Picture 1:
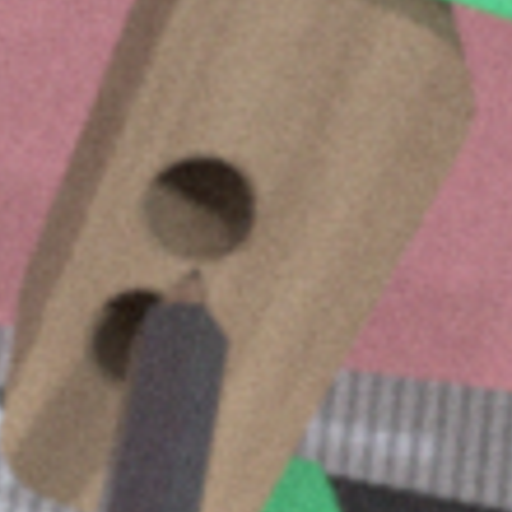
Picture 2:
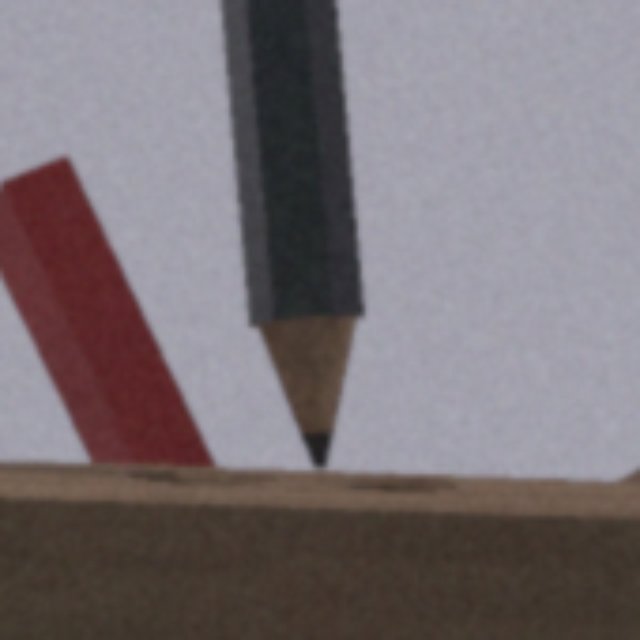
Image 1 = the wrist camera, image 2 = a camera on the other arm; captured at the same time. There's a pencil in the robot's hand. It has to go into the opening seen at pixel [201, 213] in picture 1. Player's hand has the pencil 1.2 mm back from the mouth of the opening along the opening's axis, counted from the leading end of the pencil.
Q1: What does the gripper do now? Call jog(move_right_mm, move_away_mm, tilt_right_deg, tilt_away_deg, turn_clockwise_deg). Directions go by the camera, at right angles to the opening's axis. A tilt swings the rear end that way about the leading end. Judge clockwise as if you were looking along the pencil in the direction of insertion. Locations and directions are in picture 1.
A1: jog(0.7, -6.0, 6, -5, 0)
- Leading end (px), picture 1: [195, 272]
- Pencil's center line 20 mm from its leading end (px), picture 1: [173, 380]
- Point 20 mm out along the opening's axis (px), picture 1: [201, 304]
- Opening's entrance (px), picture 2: [385, 483]
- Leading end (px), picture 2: [320, 469]
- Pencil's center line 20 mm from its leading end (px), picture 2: [300, 242]
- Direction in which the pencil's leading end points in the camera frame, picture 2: [0.09, 1.00, -0.02]
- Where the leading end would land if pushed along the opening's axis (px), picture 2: [319, 482]
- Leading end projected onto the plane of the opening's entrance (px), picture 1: [195, 267]
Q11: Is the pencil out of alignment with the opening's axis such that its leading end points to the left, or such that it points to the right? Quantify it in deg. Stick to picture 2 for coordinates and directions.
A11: Right, 7.0°
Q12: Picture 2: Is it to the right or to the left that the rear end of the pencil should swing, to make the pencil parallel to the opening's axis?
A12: Right
